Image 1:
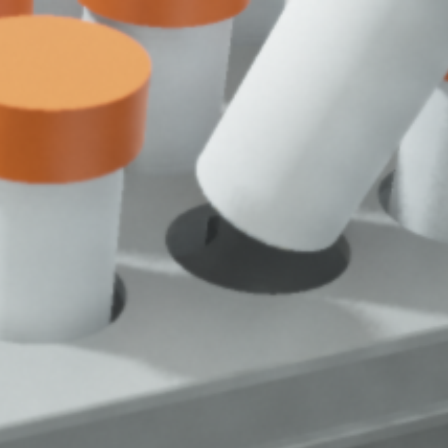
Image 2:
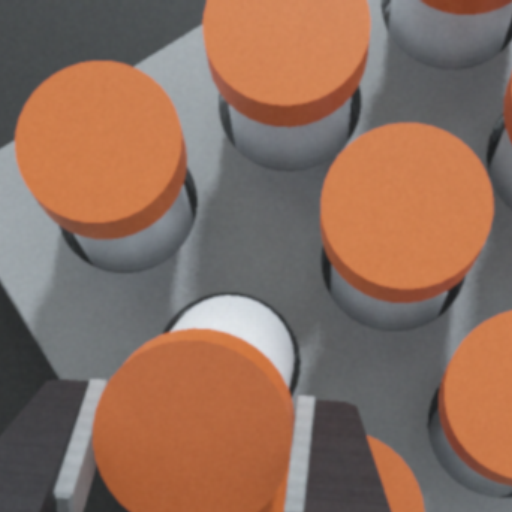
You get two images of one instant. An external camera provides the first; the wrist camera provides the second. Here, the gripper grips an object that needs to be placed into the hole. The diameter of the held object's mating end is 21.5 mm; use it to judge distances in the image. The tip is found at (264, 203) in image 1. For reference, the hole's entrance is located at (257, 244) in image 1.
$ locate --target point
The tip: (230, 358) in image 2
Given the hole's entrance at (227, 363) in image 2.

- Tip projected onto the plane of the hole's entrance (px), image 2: (232, 364)
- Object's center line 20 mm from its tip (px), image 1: (339, 83)

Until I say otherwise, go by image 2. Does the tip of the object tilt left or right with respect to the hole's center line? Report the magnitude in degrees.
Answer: 2 degrees right
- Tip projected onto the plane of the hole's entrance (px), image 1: (259, 241)
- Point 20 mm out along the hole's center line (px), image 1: (277, 111)
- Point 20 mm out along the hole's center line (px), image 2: (219, 341)

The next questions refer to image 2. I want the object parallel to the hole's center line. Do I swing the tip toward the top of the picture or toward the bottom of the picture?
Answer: Down

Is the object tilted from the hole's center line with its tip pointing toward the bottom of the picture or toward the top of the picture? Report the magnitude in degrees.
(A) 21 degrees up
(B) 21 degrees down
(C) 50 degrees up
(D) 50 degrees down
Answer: A

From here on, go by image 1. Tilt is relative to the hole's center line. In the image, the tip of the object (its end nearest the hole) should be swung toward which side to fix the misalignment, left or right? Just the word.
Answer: right
